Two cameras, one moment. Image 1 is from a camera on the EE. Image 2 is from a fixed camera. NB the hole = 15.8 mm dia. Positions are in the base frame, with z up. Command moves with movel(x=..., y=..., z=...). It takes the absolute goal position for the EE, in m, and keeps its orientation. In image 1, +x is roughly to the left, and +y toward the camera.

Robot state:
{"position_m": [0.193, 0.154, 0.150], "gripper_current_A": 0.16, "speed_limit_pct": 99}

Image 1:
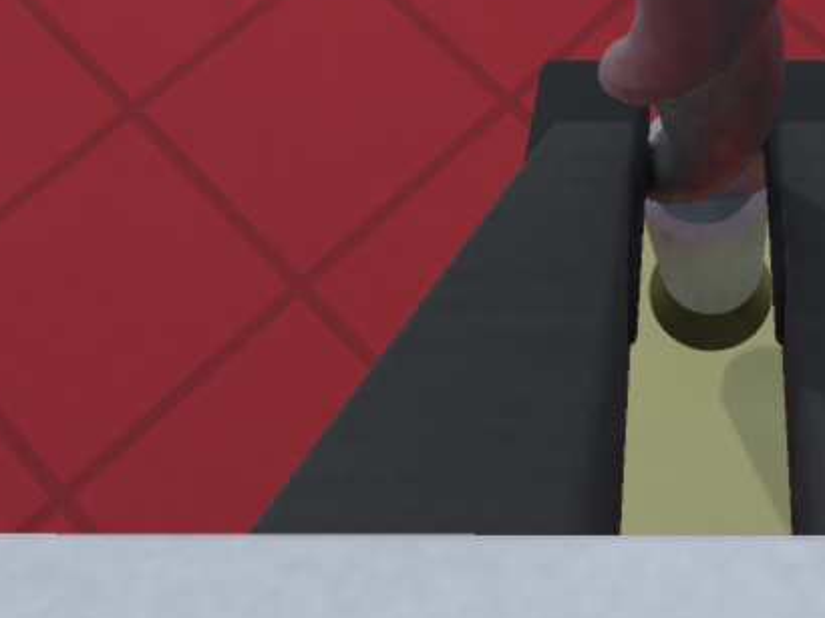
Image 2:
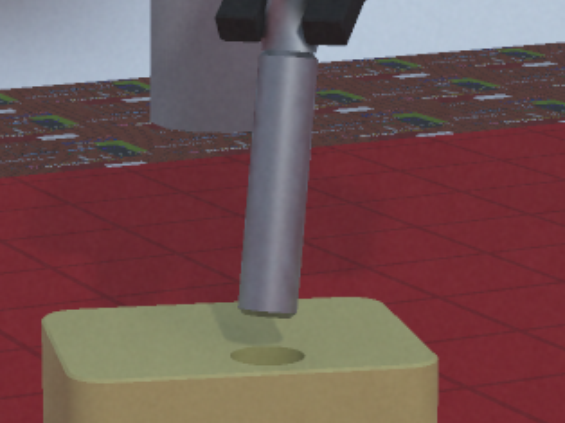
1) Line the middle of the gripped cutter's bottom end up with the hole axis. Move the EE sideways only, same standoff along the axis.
movel(x=0.193, y=0.154, z=0.150)
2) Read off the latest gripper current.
0.16 A
